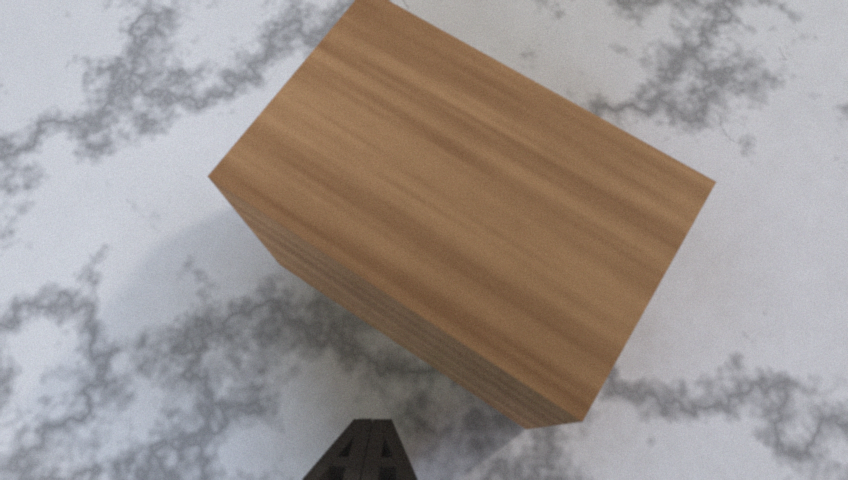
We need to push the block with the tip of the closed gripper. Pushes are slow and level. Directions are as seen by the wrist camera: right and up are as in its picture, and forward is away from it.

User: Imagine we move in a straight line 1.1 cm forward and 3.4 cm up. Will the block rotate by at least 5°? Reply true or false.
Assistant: true
